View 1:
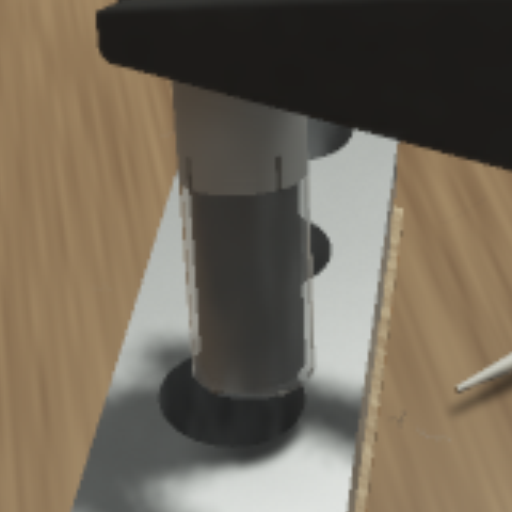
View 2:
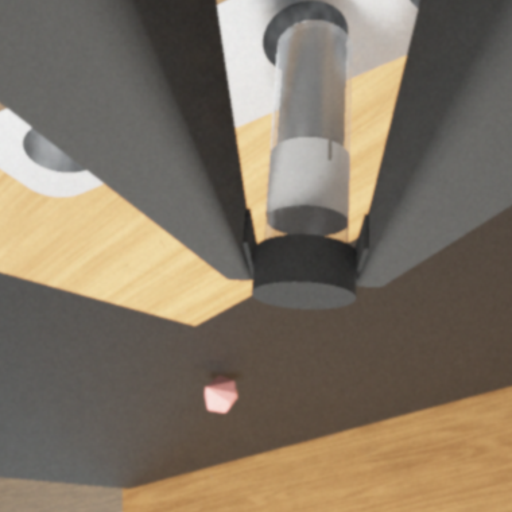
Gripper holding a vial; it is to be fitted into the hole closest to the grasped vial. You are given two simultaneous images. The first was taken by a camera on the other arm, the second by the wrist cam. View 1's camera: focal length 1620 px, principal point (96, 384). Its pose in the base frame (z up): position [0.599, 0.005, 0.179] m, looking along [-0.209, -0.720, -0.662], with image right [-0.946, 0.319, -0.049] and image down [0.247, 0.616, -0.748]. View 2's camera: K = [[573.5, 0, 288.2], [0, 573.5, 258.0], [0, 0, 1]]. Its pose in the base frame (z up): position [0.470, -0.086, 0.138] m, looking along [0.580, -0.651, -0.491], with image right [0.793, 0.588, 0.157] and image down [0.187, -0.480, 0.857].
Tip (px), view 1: (253, 375)
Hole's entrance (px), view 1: (231, 396)
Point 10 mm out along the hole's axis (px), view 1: (232, 338)
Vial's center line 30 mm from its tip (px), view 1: (241, 150)
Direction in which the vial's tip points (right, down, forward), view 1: [0.09, 0.90, 0.42]
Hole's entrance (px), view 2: (305, 39)
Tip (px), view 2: (315, 43)
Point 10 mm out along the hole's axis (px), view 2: (313, 70)
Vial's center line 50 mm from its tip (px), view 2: (304, 270)
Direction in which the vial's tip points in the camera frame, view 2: [0.05, -0.95, 0.32]
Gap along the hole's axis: 6.2 mm
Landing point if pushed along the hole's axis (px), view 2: (310, 24)
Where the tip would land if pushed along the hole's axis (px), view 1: (253, 410)
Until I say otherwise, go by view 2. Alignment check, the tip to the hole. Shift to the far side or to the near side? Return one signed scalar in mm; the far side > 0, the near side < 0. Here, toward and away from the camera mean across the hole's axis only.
3.5
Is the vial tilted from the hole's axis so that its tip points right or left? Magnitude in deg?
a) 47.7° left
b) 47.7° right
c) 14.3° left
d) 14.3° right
d
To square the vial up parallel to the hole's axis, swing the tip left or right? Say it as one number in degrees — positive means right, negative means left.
-14.3
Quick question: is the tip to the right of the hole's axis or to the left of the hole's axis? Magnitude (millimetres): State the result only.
Right, 1.8 mm
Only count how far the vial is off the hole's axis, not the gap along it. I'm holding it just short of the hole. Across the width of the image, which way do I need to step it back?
To the left.
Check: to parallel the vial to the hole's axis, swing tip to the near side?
No
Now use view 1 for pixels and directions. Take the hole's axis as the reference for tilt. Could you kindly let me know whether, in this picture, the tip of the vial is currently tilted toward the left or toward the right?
The tip is tilted toward the right.
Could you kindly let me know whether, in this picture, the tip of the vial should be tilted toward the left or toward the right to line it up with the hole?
The tip should be tilted toward the left.
